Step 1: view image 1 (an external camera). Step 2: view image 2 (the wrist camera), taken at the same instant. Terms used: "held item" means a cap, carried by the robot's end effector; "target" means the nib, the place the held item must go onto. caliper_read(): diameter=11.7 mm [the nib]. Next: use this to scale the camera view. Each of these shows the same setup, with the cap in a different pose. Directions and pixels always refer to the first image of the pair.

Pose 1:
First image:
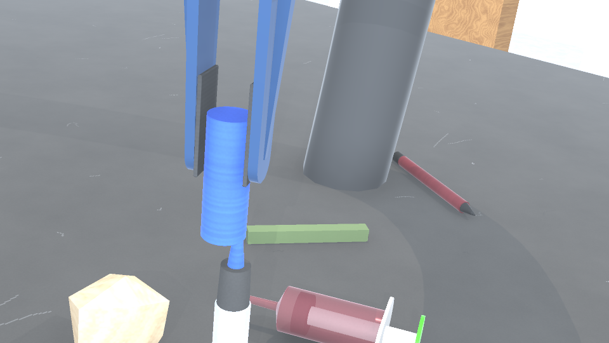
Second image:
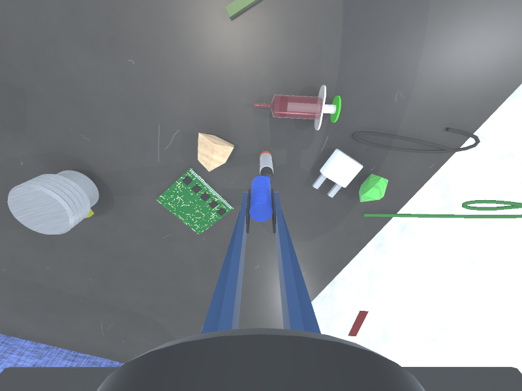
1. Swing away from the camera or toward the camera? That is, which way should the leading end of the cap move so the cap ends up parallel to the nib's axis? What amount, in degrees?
0 degrees

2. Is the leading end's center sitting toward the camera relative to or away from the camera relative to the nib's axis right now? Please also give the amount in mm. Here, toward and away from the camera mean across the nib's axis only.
away, 2 mm

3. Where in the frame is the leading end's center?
[223, 235]

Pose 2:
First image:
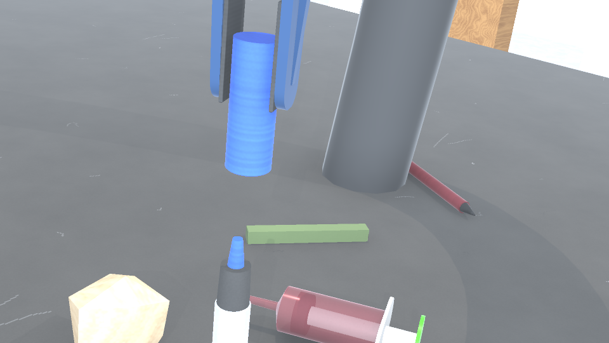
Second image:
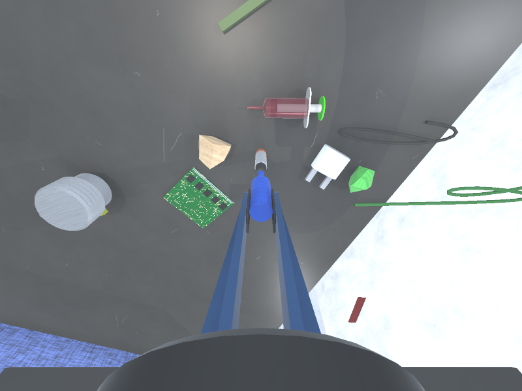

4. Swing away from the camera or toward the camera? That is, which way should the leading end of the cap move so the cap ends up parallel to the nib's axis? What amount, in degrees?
0 degrees

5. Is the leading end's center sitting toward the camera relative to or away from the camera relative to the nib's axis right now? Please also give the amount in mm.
away, 4 mm

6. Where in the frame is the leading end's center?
[248, 167]

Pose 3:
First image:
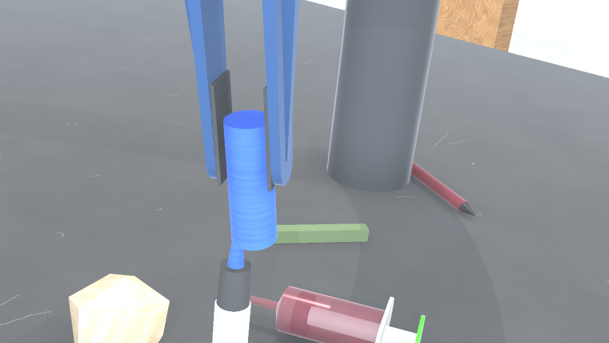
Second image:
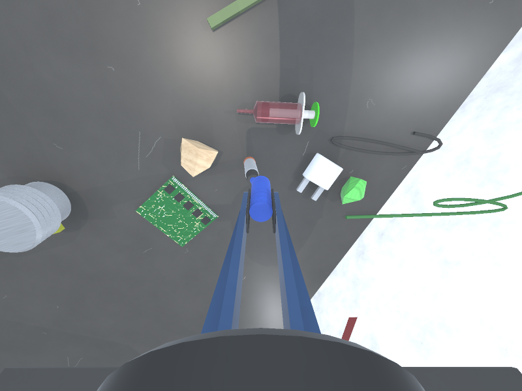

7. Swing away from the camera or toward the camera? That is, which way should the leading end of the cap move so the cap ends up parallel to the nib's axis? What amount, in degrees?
toward, 3 degrees

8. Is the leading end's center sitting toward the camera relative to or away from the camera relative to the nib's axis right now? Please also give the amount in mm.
toward, 1 mm

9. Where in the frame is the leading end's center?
[254, 238]
